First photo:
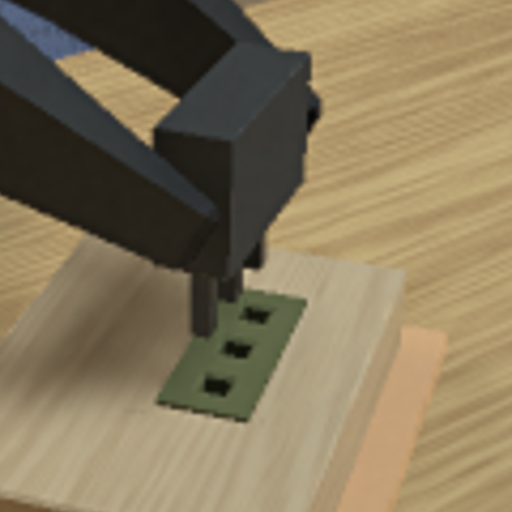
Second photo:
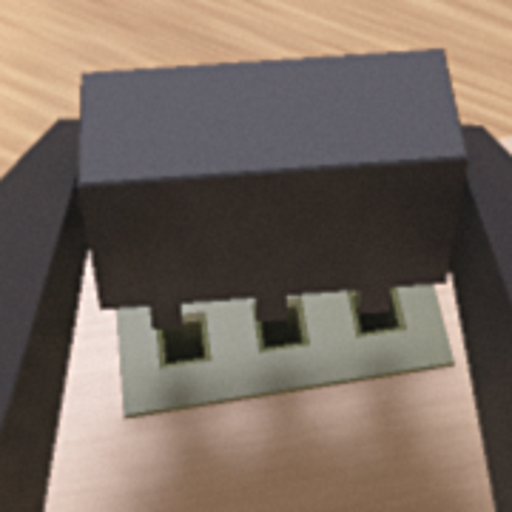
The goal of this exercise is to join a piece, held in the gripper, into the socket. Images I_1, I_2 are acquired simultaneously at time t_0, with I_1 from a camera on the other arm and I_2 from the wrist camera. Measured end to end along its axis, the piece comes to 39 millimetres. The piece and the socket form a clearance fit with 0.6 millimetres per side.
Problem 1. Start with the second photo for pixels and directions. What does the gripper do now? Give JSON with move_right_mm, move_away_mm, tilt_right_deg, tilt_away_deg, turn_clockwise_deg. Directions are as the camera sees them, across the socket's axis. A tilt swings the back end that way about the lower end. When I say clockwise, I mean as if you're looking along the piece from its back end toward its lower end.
{"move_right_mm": 1.3, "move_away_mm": 2.0, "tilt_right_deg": 0, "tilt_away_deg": 0, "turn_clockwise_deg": -4}

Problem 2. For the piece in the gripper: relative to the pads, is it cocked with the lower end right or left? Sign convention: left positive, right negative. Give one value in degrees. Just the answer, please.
-2

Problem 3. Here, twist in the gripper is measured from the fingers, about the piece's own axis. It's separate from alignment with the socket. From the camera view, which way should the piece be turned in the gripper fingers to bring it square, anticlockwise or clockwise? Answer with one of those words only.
clockwise

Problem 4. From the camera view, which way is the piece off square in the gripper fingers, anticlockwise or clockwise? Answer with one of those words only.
anticlockwise

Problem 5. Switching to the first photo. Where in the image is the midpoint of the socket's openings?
x=235, y=346

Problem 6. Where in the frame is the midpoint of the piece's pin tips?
x=229, y=296

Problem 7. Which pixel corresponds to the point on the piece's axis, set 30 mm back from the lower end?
x=234, y=138

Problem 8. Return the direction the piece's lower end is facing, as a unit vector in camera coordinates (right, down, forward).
[0.03, 0.87, 0.50]

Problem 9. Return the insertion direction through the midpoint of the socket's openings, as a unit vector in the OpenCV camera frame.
[0.04, 0.87, 0.49]

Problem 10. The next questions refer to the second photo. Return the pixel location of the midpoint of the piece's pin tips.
x=269, y=305

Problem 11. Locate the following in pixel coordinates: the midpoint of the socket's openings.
x=280, y=324

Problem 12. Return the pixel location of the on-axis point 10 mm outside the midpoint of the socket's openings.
x=280, y=284

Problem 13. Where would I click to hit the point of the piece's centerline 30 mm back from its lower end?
x=269, y=163

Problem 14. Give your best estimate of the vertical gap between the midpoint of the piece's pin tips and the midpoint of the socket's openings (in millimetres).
8.9 mm

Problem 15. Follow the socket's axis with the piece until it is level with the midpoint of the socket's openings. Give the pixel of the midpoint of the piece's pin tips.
x=270, y=340

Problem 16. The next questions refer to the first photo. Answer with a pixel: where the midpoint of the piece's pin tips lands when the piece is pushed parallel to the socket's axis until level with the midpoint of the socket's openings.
x=227, y=340

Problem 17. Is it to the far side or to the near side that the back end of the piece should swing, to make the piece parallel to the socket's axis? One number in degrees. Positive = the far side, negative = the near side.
0
